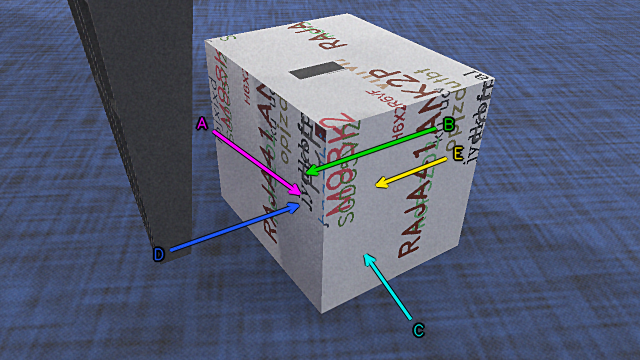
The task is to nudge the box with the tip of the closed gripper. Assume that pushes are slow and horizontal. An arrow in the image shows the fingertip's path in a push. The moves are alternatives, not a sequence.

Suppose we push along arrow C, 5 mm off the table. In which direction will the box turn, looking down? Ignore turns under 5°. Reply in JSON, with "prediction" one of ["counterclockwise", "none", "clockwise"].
{"prediction": "none"}

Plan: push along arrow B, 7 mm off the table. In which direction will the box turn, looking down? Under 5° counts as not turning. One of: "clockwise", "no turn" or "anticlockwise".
anticlockwise

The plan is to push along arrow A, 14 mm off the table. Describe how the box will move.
It slides, and turns counterclockwise by about 10° (seen from above).
